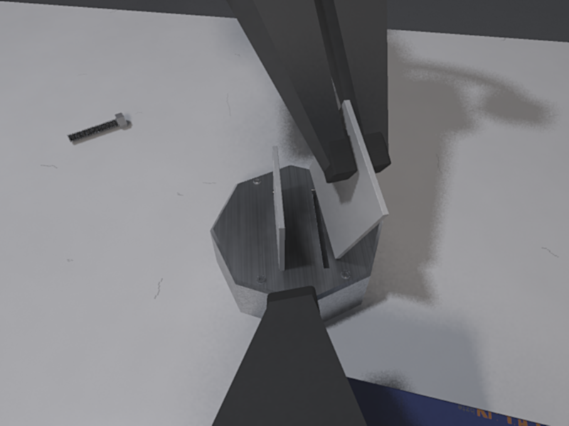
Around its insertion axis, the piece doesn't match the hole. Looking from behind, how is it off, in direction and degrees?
Counter-clockwise by 11°

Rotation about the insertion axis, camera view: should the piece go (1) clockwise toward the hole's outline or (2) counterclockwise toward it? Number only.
1

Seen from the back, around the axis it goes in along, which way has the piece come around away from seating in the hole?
Counterclockwise

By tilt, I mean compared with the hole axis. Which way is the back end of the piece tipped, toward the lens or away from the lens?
Toward the lens

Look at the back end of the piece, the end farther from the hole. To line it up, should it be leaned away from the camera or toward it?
Away

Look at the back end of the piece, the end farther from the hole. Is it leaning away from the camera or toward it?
Toward it

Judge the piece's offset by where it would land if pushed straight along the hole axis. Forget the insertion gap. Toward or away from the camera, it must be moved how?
Toward the camera

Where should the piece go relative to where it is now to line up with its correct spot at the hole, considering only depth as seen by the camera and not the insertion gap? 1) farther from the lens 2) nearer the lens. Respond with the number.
2

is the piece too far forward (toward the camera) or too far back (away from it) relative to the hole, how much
too far back, 2 mm

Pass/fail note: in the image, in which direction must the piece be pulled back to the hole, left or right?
Left

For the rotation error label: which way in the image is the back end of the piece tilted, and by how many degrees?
Right, 13°

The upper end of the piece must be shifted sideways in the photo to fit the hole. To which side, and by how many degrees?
Left, 13°

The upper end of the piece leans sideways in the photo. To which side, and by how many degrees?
Right, 13°
